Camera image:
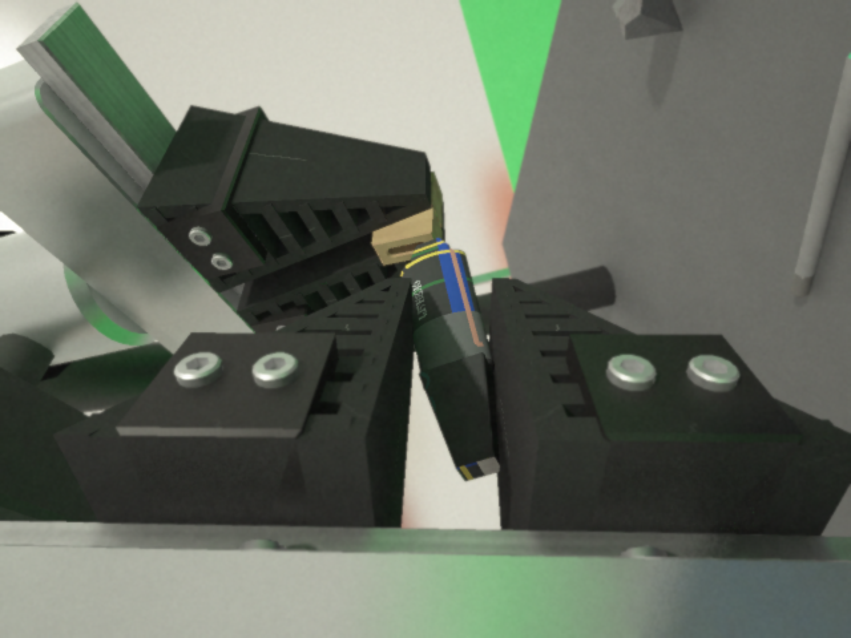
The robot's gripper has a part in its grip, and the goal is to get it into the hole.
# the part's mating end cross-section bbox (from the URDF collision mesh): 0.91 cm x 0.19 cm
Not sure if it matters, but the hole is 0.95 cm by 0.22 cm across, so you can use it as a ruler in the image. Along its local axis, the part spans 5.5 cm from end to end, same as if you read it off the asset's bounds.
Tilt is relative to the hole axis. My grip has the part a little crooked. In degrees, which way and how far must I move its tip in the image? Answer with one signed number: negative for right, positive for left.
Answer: -10°
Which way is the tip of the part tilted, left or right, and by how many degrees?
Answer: Left, 10 degrees
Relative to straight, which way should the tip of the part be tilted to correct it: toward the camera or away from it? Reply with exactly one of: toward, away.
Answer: toward
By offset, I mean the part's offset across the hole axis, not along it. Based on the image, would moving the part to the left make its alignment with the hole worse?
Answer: No
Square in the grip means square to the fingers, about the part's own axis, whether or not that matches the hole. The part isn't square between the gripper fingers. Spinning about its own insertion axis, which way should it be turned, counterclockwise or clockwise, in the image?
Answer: clockwise
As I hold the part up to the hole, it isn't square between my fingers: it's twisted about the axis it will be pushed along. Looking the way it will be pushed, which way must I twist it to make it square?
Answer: Clockwise
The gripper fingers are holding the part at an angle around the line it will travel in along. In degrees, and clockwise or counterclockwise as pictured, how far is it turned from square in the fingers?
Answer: 17 degrees, counterclockwise
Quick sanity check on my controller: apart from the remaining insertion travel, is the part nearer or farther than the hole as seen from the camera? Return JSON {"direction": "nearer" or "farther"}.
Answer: {"direction": "nearer"}
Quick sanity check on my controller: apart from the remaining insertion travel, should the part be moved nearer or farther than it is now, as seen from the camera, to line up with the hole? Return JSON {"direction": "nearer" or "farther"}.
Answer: {"direction": "farther"}
